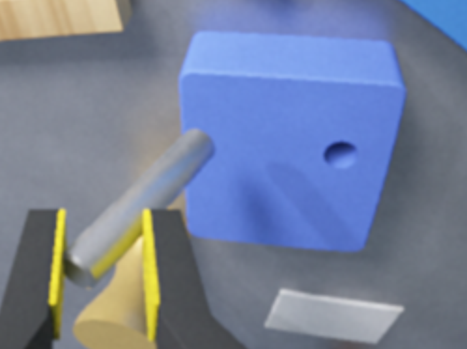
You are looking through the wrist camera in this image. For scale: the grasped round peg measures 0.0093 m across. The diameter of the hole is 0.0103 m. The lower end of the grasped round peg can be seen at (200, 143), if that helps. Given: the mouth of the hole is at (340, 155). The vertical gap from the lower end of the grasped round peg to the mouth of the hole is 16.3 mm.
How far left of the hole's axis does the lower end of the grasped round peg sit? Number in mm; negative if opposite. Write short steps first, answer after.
Tip at (200, 143), hole at (340, 155)
Gap along the axis ≈ 16.3 mm
Pushed straight in, it lands at (210, 104)
Its miss has a component of 134.8 px left
Scale that way ≈ 3.51 px/mm
Offset = 134.8 / 3.51 = 38.4 mm
So: 38.4

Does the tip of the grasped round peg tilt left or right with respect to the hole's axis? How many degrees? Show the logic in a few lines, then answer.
Tip at (200, 143)
50 mm back along its center line: (74, 273)
If it were straight, that would be at (152, 312)
The difference has a component of 81.2 px left
At about 5.03 px/mm, that's 81.2 / 5.03 = 16.1 mm
Its rear end leans asin(16.1 / 50) = 19° that way, so its tip points right
So: Right, 19°

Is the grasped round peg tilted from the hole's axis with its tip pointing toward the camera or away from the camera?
Away

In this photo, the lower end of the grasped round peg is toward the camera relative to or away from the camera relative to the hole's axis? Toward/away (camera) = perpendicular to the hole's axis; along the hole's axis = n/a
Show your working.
Tip at (200, 143), hole at (340, 155)
Gap along the axis ≈ 16.3 mm
Pushed straight in, it lands at (210, 104)
Its miss has a component of 40.3 px toward the camera
Scale that way ≈ 2.76 px/mm
Offset = 40.3 / 2.76 = 14.6 mm
So: Toward
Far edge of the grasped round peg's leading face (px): (200, 155)
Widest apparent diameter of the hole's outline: 35 px
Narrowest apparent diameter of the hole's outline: 27 px
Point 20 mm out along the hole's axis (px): (342, 206)
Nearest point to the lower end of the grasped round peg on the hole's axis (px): (342, 196)
